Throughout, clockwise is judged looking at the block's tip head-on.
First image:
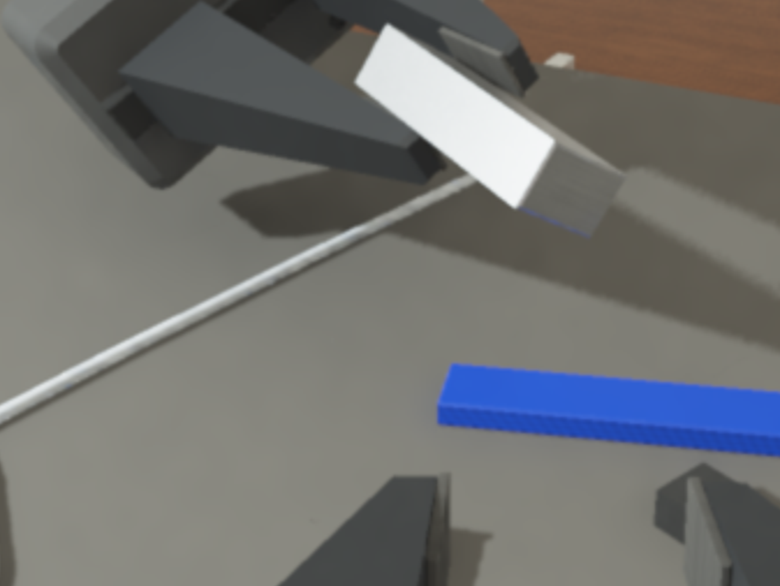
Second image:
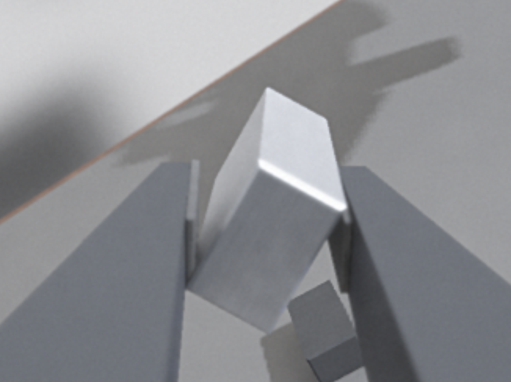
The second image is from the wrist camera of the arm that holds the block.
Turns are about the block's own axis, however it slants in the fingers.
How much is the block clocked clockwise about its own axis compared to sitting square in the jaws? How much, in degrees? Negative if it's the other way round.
-27
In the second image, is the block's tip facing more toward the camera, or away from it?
away
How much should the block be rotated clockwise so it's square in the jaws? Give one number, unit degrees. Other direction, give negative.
27
